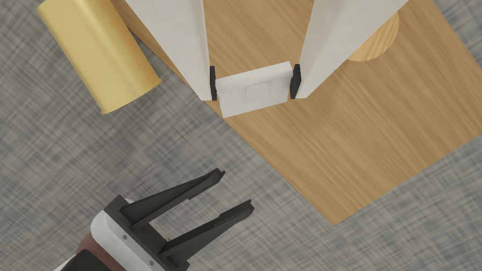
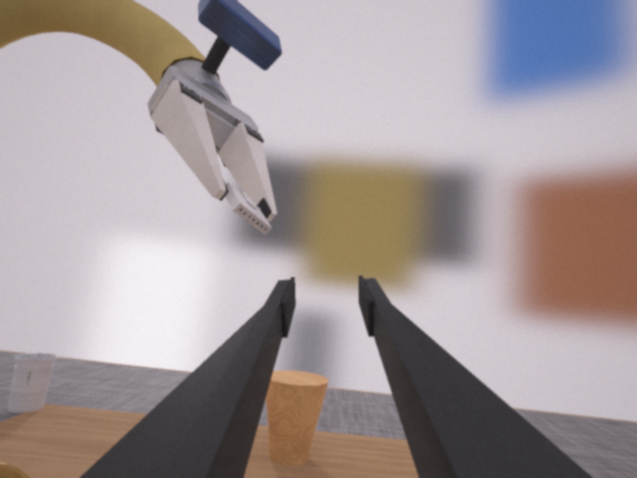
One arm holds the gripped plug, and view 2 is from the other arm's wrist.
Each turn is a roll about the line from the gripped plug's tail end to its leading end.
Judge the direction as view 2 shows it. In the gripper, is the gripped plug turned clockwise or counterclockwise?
clockwise
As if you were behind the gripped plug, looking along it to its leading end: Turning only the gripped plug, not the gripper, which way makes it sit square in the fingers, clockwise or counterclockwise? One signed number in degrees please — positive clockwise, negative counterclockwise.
+14
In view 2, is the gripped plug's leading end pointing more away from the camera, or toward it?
toward
